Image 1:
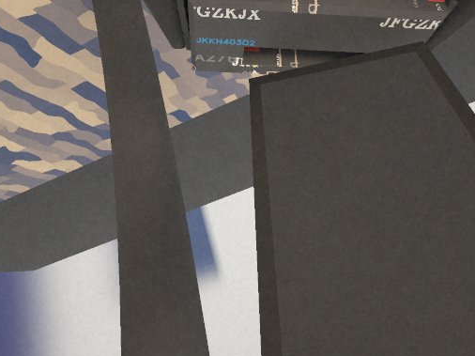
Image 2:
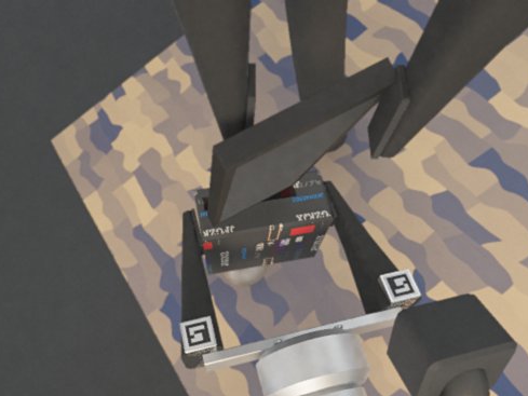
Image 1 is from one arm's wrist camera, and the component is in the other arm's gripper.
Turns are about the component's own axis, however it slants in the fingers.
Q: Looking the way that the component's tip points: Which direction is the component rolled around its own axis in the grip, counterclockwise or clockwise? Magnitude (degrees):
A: 29° counterclockwise
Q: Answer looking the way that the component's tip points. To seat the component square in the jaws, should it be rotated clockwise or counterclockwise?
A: Clockwise
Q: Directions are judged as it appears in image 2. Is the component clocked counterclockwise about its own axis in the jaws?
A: Yes
